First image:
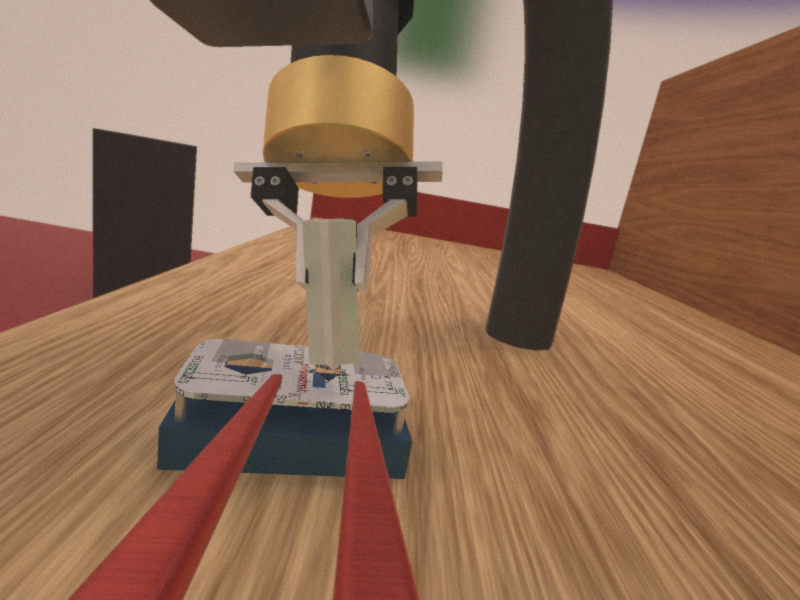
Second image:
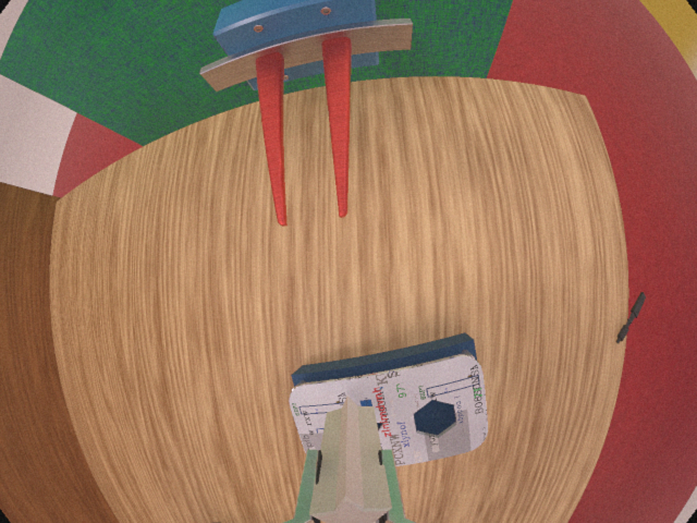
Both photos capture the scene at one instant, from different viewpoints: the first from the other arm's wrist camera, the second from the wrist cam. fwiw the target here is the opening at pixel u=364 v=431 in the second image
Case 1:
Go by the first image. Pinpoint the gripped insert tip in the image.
(334, 361)

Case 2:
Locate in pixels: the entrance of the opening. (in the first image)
(328, 370)

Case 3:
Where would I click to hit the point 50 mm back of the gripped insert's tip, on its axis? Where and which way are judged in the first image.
(331, 267)

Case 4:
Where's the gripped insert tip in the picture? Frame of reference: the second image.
(351, 415)

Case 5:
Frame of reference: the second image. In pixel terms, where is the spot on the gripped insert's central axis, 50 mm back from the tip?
(351, 476)

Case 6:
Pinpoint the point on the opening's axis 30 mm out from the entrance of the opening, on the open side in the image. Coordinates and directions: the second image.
(356, 460)

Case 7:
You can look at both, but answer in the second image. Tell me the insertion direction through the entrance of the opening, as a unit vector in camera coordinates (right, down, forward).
[0.18, 0.07, 0.98]

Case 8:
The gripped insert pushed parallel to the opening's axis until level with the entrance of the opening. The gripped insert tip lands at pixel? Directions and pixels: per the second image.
(355, 403)

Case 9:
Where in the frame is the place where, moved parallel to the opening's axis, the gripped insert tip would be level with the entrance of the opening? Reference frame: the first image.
(330, 387)

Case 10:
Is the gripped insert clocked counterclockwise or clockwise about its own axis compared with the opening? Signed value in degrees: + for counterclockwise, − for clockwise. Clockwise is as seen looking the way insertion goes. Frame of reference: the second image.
-5

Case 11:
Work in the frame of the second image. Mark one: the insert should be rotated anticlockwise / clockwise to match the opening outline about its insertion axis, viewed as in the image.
anticlockwise

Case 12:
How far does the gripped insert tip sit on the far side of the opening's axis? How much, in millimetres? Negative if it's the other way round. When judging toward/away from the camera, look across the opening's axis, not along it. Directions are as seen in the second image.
-18.1

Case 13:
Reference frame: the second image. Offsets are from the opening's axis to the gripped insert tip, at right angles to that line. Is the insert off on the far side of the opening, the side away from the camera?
No

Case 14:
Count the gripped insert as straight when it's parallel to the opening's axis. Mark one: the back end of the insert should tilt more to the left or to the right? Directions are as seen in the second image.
left

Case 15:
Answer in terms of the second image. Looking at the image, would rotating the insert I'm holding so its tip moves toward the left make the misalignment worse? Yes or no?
Yes

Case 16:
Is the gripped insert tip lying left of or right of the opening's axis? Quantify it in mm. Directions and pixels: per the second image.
left, 10.0 mm
